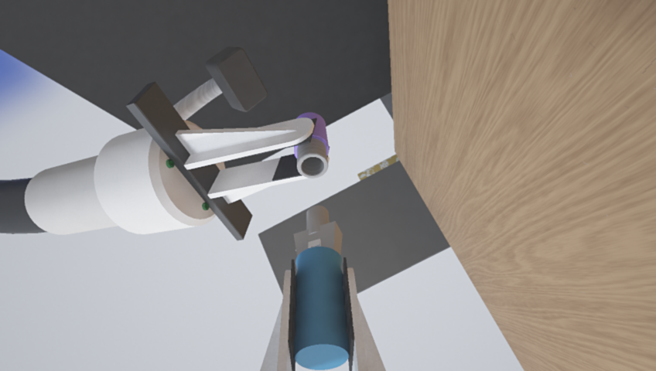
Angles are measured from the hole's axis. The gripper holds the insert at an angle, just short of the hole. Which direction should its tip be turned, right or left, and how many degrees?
Left, 2 degrees
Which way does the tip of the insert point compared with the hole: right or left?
Right
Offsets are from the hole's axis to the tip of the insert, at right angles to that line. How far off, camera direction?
8.0 mm too far from the camera.
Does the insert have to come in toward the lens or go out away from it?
in
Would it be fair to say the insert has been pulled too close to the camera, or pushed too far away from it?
pushed
